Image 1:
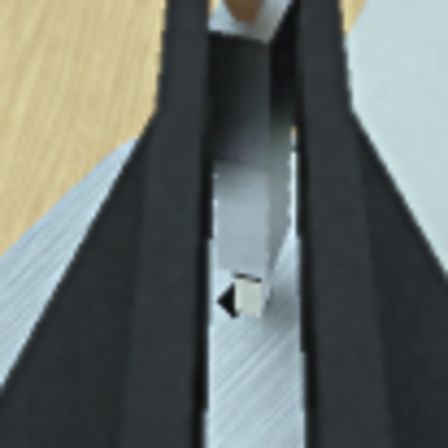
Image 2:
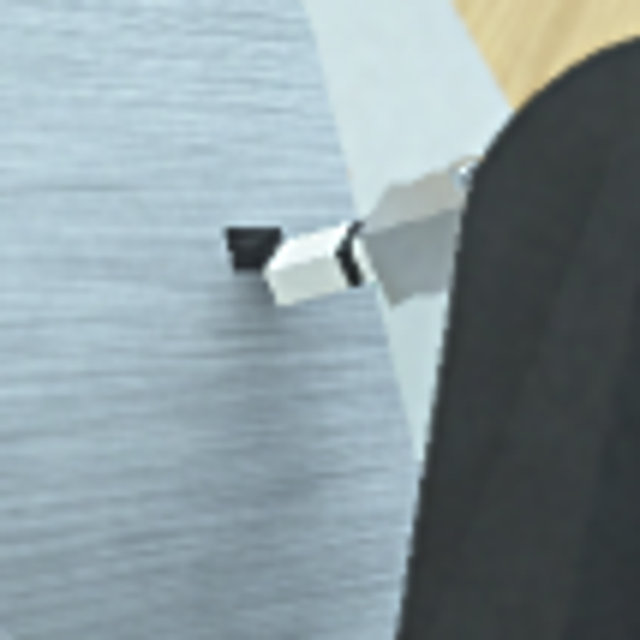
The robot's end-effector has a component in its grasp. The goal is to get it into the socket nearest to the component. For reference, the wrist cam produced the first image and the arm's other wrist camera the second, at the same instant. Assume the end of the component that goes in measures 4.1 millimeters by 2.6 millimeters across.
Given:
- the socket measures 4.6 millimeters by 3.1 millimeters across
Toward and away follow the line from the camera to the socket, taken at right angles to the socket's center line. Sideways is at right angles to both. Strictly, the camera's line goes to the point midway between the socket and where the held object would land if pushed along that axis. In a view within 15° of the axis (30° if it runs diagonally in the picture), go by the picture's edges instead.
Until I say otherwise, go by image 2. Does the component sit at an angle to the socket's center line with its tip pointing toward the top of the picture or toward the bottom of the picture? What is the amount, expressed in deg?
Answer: up, 16°
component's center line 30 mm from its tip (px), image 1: (252, 63)
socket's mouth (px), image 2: (257, 248)
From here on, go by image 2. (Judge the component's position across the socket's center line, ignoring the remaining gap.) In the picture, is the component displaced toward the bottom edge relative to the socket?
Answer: Yes
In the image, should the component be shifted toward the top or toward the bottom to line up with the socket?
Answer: Toward the top
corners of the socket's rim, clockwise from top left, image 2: (223, 225), (281, 225), (291, 270), (232, 271)
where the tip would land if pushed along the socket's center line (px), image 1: (258, 303)
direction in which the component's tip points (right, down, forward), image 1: [0.01, 0.82, 0.57]
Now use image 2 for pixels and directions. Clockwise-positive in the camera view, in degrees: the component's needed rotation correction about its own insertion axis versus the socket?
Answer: 36°
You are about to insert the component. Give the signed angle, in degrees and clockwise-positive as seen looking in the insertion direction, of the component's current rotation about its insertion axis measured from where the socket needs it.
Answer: -36°
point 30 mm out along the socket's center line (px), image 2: (566, 44)
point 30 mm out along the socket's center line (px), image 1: (93, 128)
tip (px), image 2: (280, 274)
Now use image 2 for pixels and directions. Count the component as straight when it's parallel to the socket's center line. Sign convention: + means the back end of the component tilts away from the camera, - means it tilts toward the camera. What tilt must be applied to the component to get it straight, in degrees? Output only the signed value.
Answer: -21
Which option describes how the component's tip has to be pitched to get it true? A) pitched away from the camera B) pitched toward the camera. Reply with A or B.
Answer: A
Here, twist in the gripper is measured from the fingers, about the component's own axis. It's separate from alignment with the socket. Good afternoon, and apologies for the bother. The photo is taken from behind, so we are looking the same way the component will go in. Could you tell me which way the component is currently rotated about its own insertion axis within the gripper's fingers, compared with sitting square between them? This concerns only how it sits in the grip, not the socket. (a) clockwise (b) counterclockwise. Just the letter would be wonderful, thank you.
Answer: a
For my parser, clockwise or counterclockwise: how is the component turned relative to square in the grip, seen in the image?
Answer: clockwise
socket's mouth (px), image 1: (241, 293)
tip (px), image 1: (253, 298)
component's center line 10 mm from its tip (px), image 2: (421, 235)
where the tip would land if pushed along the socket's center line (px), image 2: (271, 280)
